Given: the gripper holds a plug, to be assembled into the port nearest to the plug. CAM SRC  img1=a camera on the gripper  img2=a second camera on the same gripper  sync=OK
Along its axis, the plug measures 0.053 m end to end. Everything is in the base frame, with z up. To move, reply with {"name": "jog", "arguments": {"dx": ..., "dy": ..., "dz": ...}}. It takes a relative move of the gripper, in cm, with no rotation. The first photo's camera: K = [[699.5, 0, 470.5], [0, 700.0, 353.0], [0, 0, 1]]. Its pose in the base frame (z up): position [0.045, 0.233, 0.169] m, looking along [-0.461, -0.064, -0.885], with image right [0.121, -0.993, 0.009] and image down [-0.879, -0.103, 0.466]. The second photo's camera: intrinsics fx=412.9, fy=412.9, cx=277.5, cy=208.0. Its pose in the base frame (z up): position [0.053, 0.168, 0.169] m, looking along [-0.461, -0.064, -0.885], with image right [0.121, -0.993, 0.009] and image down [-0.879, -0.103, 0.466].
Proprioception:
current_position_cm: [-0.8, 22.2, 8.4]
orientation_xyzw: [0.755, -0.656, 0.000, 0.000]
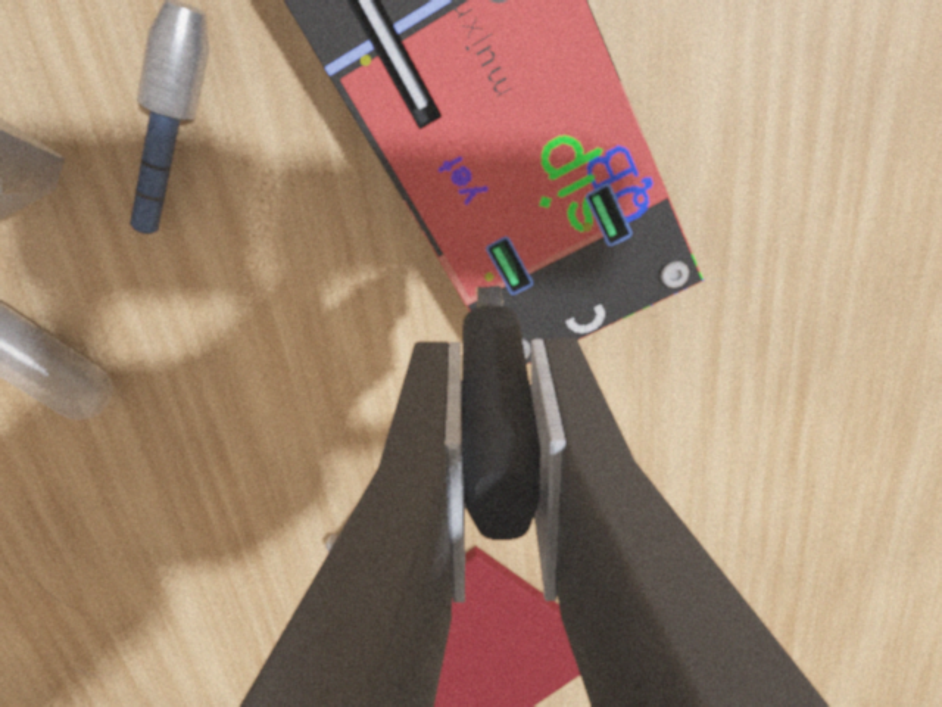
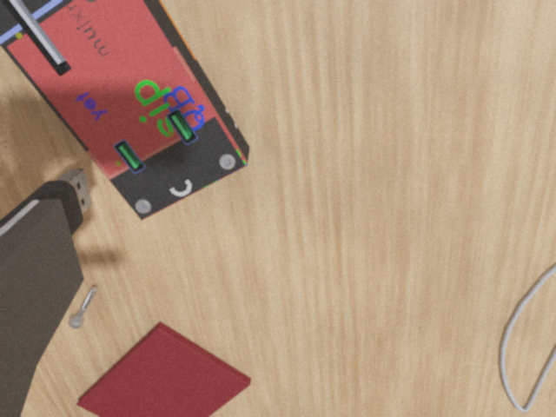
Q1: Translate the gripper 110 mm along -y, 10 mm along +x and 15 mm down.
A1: {"name": "jog", "arguments": {"dx": 1.0, "dy": -11.0, "dz": -1.5}}
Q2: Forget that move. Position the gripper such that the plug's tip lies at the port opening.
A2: {"name": "jog", "arguments": {"dx": -0.1, "dy": -0.6, "dz": -3.0}}
